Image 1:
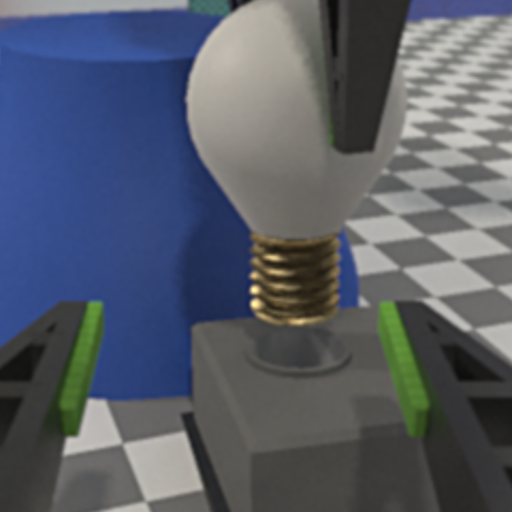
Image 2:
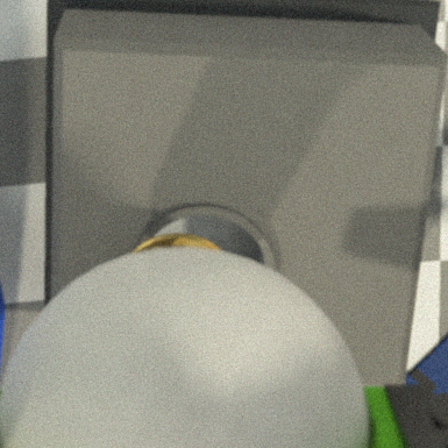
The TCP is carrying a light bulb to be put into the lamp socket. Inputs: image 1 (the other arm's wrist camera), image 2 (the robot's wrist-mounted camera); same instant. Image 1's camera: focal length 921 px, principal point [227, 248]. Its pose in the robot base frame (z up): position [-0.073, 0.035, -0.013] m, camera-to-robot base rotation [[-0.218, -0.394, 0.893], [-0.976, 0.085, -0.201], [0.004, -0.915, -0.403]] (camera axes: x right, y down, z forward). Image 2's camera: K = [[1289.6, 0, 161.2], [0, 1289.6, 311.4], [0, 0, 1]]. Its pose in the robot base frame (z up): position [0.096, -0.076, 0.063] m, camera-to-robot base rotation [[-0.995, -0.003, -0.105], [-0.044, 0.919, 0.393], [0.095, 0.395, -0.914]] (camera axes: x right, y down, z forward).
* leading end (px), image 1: [294, 310]
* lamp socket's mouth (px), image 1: [298, 348]
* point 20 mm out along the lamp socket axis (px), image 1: [298, 247]
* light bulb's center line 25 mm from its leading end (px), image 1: [295, 182]
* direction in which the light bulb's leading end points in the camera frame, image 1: [0.02, 0.95, 0.32]
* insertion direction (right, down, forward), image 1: [0.02, 0.95, 0.32]
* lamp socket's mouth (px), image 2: [202, 276]
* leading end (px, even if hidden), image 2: [177, 289]
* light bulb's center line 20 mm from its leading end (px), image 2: [179, 353]
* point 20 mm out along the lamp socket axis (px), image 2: [207, 336]
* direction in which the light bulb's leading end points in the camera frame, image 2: [0.00, -0.39, 0.92]
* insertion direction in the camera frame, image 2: [0.00, -0.39, 0.92]
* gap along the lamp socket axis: 6 mm
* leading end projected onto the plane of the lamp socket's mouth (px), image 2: [177, 272]
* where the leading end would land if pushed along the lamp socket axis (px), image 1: [294, 340]
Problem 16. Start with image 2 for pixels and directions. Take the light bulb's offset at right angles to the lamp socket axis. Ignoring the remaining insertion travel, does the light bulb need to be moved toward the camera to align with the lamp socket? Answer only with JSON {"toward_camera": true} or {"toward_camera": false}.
{"toward_camera": false}
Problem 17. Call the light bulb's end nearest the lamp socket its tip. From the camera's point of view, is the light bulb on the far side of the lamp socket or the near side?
The near side
